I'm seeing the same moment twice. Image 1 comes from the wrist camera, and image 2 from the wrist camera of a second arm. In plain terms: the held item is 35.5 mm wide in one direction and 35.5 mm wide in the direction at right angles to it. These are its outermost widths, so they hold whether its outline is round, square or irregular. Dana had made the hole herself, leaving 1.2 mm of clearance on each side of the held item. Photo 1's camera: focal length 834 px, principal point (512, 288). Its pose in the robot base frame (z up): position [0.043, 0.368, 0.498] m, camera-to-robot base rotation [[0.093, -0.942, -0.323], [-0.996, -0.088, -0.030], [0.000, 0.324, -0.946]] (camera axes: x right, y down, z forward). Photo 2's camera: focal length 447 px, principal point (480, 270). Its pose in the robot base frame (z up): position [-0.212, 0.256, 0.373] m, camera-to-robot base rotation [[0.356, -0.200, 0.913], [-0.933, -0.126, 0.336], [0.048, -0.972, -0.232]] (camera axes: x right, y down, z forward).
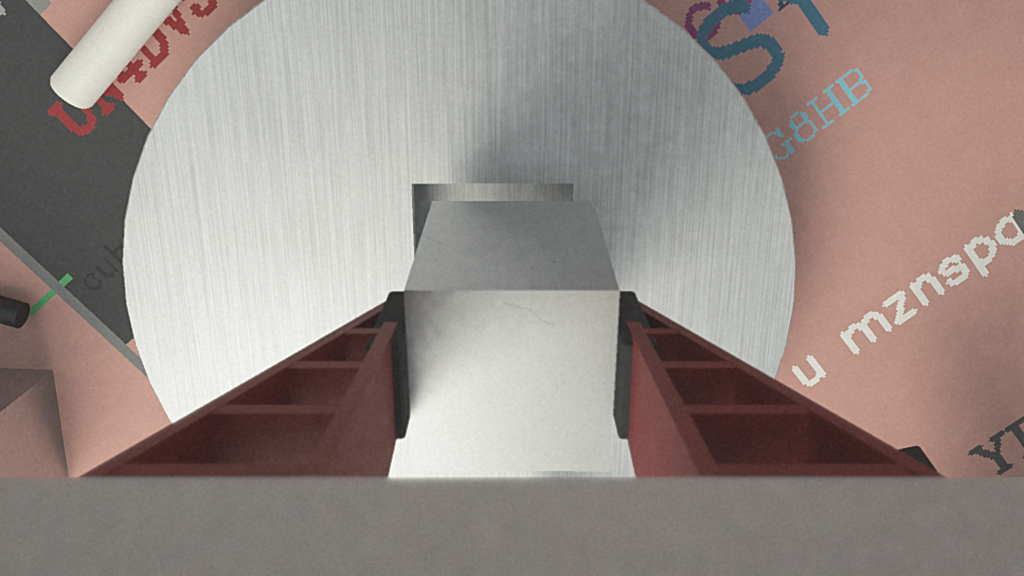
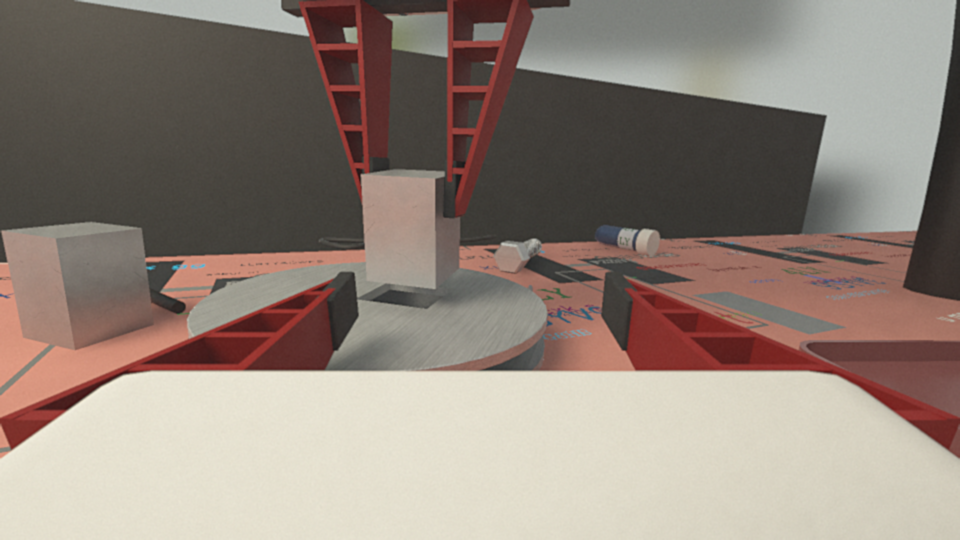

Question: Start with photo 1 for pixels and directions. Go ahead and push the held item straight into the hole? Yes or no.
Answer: No. Tilt the held item's tail end 3.9° toward the camera, pivoting on its leading end. Move the held item 4.8 mm left. Then slide it straight in.
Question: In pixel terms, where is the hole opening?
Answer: (492, 261)
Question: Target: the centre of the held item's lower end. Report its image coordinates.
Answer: (512, 275)
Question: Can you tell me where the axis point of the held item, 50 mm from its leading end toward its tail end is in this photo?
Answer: (511, 383)
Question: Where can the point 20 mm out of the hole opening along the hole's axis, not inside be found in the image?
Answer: (490, 288)
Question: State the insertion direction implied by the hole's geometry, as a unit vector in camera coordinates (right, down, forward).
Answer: [0.00, -0.32, 0.95]
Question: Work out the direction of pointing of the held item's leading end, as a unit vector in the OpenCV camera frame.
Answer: [0.01, -0.39, 0.92]
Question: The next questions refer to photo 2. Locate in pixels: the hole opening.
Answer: (406, 293)
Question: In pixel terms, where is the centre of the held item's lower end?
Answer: (415, 274)
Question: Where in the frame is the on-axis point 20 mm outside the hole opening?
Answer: (407, 256)
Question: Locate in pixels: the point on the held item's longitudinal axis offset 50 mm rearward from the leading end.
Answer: (413, 174)
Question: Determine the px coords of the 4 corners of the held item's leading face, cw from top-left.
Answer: (366, 280), (398, 261), (459, 268), (435, 289)
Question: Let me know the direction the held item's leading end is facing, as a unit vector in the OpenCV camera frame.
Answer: [-0.02, 0.96, 0.29]
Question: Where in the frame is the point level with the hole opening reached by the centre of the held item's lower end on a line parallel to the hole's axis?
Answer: (415, 294)
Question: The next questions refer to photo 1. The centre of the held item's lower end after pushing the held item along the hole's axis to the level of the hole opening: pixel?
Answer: (512, 261)
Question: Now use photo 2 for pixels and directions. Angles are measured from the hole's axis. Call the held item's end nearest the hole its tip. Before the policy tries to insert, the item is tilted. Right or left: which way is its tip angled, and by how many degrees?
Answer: Right, 1.8 degrees
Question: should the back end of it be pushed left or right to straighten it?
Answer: right
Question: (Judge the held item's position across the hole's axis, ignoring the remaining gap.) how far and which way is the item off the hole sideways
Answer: 4.3 mm right
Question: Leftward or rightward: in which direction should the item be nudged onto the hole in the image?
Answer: Leftward
